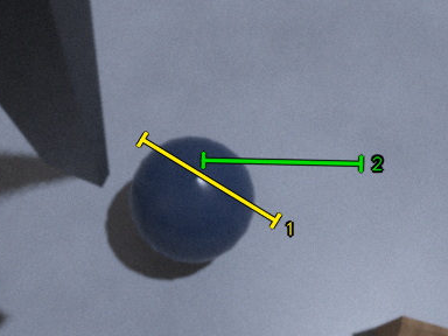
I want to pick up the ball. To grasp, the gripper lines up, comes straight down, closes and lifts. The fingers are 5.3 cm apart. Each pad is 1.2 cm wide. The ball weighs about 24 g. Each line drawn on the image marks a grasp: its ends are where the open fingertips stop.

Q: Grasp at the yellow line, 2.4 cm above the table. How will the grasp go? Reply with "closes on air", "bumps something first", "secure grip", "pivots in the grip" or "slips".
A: secure grip
